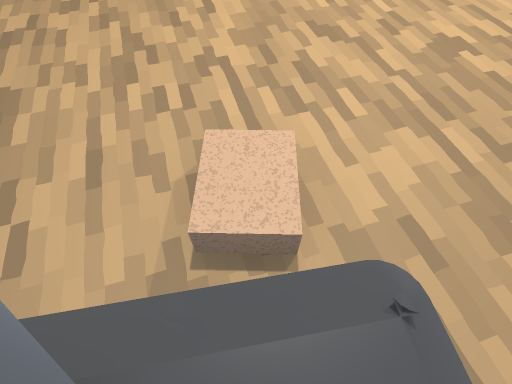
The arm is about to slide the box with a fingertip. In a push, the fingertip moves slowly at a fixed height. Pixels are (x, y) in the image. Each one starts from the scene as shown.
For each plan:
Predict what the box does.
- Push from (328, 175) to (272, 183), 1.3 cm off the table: It slides along with almost no turn.
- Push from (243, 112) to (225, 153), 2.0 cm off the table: It slides, and turns counterclockwise by about 15° (seen from above).
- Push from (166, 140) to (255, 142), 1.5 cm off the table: It slides, and turns clockwise by about 35° (seen from above).
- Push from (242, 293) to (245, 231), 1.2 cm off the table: It slides along with almost no turn.
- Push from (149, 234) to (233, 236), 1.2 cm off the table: It slides, and turns counterclockwise by about 25° (seen from above).
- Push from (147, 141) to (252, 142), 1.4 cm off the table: It slides, and turns clockwise by about 30° (seen from above).
